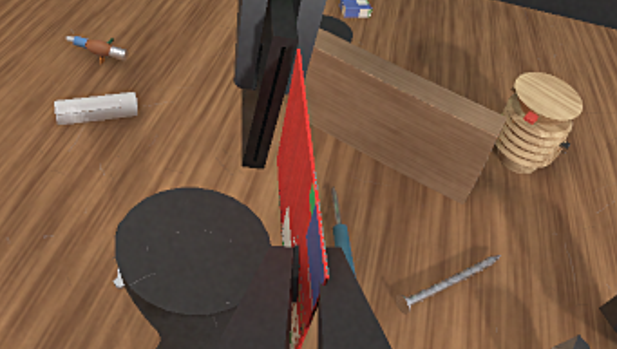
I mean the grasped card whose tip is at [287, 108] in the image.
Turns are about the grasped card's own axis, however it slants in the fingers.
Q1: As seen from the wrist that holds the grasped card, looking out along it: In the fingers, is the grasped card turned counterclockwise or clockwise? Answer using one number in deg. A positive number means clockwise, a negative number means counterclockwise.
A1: 9
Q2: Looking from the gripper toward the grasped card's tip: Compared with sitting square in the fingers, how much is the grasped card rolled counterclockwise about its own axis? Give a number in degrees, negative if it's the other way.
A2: -9
